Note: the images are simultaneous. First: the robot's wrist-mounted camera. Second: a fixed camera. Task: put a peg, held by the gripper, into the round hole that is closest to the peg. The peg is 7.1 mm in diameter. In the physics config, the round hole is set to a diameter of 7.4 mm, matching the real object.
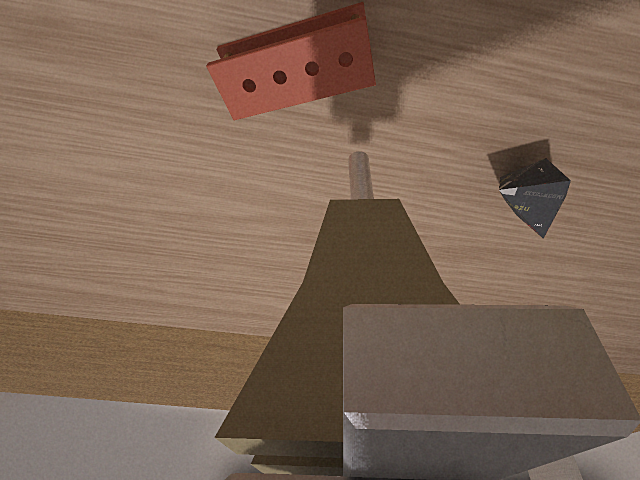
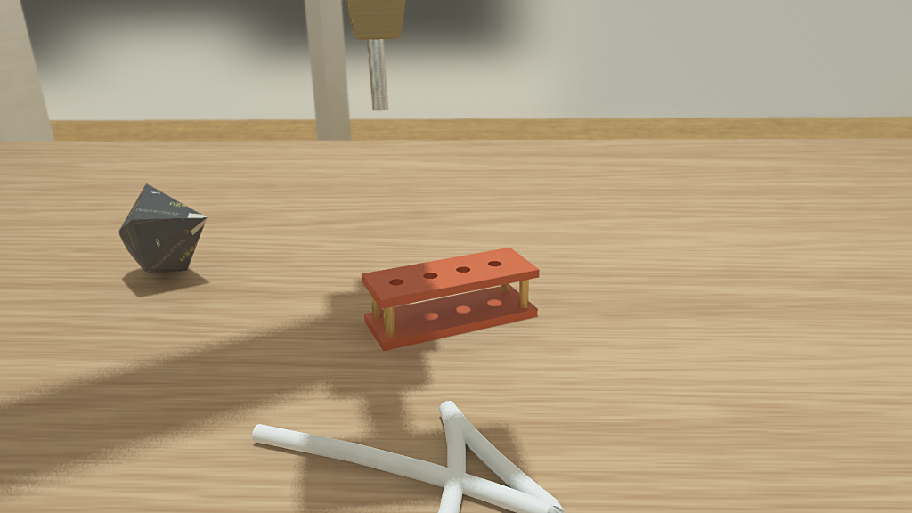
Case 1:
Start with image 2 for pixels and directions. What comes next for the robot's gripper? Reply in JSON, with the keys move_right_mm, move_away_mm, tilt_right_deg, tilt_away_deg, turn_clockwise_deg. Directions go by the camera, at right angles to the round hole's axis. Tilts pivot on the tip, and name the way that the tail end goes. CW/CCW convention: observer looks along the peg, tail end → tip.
{"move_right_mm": 3.3, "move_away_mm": 0.4, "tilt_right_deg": 2, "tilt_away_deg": -2, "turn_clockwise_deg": 0}
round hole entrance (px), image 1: (345, 59)
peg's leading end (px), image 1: (358, 159)
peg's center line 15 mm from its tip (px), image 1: (361, 189)
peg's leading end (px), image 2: (380, 109)
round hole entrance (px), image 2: (396, 282)
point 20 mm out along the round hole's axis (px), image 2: (394, 244)
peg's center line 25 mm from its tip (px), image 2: (375, 50)
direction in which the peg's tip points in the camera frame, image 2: [0.04, 0.93, 0.37]
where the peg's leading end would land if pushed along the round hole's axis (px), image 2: (389, 282)
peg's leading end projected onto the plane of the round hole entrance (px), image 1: (352, 59)
